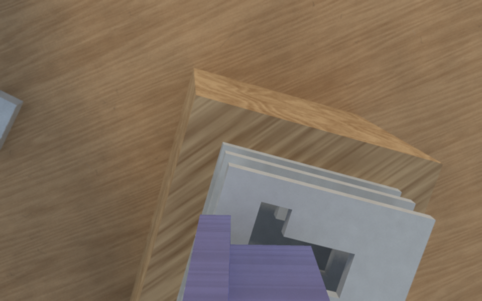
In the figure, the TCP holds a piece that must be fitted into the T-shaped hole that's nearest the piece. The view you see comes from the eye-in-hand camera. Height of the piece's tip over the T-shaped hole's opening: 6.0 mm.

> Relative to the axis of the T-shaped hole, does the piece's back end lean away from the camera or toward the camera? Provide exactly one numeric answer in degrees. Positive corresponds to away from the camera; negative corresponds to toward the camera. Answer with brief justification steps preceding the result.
Tip at [254, 266]
20 mm back along its center line: [256, 295]
If it were straight, that would be at [262, 297]
The difference has a component of 3.4 px toward the camera
At about 3.32 px/mm, that's 3.4 / 3.32 = 1.0 mm
Its back end leans asin(1.0 / 20) = 3° that way, so its tip points away from the camera
=> -3
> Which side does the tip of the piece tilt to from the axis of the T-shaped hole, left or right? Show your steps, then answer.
Tip at [254, 266]
20 mm back along its center line: [256, 295]
If it were straight, that would be at [262, 297]
The difference has a component of 5.0 px left
At about 3.65 px/mm, that's 5.0 / 3.65 = 1.4 mm
Its back end leans asin(1.4 / 20) = 4° that way, so its tip points right
=> Right
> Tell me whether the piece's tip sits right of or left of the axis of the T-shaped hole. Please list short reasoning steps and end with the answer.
Tip at [254, 266], T-shaped hole at [297, 264]
Gap along the axis ≈ 6.0 mm
Pushed straight in, it lands at [252, 258]
Its miss has a component of 40.1 px left
Scale that way ≈ 3.13 px/mm
Offset = 40.1 / 3.13 = 12.8 mm
=> Left
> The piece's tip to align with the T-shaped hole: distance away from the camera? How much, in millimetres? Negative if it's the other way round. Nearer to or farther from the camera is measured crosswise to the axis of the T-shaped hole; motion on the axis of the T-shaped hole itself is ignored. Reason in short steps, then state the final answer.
Tip at [254, 266], T-shaped hole at [297, 264]
Gap along the axis ≈ 6.0 mm
Pushed straight in, it lands at [252, 258]
Its miss has a component of 20.3 px toward the camera
Scale that way ≈ 2.88 px/mm
Offset = 20.3 / 2.88 = 7.0 mm
=> +7.0
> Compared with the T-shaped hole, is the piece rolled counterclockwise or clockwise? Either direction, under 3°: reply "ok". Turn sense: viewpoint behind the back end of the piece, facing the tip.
Counterclockwise
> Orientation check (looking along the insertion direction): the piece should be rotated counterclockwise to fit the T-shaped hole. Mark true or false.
False
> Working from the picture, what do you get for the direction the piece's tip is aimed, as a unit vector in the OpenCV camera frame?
[-0.01, -0.20, 0.98]
